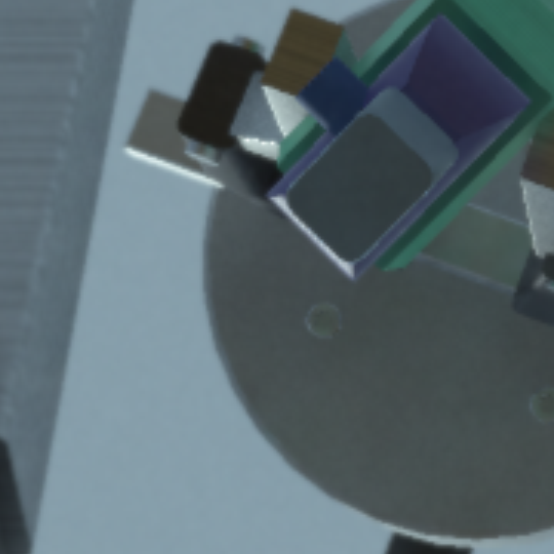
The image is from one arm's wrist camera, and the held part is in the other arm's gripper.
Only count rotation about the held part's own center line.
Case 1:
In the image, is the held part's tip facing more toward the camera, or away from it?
Toward

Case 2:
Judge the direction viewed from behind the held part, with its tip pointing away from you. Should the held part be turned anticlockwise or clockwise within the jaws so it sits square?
Clockwise

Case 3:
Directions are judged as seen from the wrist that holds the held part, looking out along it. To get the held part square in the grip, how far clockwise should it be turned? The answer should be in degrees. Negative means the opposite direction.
26

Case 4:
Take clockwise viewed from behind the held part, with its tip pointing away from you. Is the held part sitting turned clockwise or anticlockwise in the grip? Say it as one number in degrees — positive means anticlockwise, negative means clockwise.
26

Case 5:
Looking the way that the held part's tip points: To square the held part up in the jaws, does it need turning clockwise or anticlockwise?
Clockwise
